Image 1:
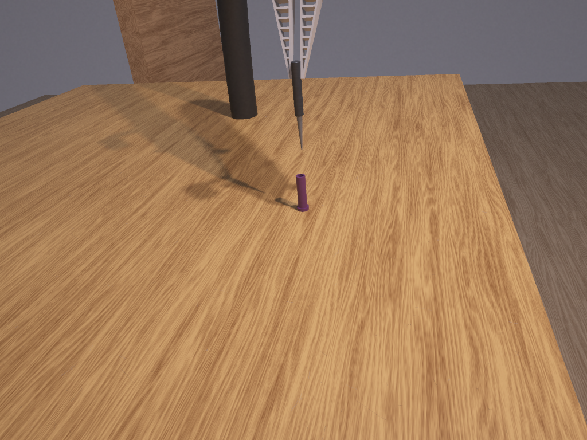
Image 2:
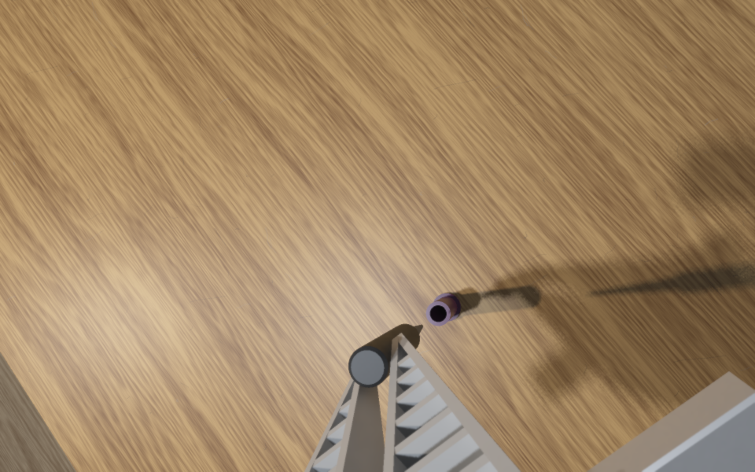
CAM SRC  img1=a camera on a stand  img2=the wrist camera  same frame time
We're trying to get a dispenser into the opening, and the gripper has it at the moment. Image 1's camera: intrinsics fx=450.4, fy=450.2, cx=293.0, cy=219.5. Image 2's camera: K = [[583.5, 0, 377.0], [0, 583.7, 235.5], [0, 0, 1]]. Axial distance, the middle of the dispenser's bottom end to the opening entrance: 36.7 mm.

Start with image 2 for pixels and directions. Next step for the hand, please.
Move the dispenser 3.6 mm right and 2.8 mm up in the image. Then guide it straight in.
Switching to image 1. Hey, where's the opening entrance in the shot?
[300, 175]
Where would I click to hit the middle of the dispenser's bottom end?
[301, 149]
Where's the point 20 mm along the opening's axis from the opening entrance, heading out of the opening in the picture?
[299, 161]
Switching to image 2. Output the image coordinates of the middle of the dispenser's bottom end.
[421, 326]
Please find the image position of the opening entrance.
[438, 313]
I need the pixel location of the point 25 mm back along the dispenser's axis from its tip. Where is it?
[413, 332]
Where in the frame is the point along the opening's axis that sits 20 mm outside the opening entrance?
[433, 317]
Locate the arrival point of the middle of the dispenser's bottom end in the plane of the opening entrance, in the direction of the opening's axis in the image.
[431, 319]
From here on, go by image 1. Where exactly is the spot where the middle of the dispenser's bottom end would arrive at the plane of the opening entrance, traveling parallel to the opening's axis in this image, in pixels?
[303, 175]
